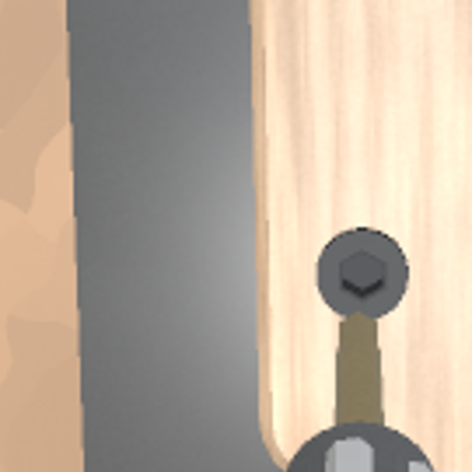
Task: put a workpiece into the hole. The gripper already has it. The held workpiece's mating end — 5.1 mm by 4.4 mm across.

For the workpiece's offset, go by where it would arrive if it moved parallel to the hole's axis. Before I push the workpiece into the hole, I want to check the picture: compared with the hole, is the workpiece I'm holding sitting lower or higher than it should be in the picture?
lower

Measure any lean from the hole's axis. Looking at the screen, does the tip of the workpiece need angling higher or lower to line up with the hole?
Lower
